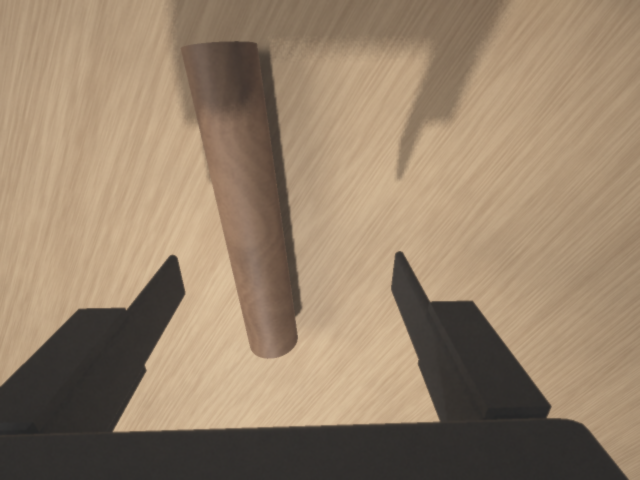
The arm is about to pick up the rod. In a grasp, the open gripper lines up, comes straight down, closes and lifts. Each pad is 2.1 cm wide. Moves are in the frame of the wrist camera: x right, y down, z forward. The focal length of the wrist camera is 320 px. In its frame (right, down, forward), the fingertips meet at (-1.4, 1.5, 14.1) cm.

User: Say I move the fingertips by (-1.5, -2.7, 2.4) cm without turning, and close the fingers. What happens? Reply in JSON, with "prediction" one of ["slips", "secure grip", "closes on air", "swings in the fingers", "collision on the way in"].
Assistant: {"prediction": "secure grip"}

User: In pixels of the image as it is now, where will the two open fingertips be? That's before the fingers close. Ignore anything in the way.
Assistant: (173, 217) and (353, 215)

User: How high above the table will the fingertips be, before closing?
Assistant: 1.5 cm
